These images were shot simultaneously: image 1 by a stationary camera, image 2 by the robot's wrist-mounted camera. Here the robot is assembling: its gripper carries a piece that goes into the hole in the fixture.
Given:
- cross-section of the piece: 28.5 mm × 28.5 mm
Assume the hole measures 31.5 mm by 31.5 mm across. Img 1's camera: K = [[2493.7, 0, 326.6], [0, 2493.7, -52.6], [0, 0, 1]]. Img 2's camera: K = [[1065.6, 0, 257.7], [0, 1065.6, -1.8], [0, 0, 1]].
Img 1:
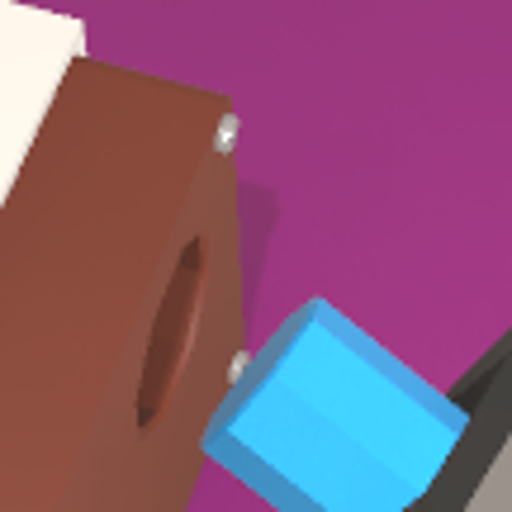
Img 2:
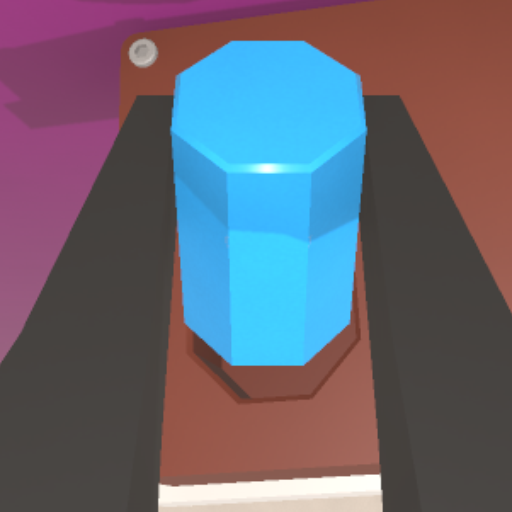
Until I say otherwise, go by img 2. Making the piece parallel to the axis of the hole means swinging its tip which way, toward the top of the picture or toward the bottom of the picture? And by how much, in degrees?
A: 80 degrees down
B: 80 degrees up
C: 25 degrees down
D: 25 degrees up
D

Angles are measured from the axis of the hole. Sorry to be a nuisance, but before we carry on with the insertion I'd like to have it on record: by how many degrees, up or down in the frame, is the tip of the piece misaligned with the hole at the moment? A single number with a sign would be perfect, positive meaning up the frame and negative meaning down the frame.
-25°

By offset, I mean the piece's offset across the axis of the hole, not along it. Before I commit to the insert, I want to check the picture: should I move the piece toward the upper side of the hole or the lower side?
Move it toward the upper side in the picture.

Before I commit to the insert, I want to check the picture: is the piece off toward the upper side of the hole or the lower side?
It's off toward the lower side in the picture.

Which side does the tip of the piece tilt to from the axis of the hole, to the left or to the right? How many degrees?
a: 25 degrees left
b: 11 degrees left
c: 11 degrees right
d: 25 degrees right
b

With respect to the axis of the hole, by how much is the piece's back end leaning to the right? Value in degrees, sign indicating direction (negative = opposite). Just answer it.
11

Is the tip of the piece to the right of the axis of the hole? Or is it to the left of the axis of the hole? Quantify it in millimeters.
Right, 2.5 mm

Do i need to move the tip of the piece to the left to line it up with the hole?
Yes

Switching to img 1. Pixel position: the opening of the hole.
(173, 334)

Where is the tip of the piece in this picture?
(257, 369)

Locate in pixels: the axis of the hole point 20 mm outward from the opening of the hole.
(289, 367)

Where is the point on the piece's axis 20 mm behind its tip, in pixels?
(353, 446)

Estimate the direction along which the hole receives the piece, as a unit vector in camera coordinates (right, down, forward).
[-0.95, -0.24, 0.18]

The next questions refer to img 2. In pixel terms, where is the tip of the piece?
(266, 297)

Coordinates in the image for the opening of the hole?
(270, 308)

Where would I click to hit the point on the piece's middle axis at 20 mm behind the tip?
(267, 223)

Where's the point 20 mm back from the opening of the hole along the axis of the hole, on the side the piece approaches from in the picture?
(247, 286)

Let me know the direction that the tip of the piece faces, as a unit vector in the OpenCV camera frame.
[0.00, 0.79, 0.61]

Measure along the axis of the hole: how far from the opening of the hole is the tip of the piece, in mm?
15.4 mm

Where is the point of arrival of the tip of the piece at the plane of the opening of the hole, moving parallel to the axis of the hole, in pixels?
(283, 314)

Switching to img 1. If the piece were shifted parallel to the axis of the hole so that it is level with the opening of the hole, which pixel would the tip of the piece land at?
(168, 343)
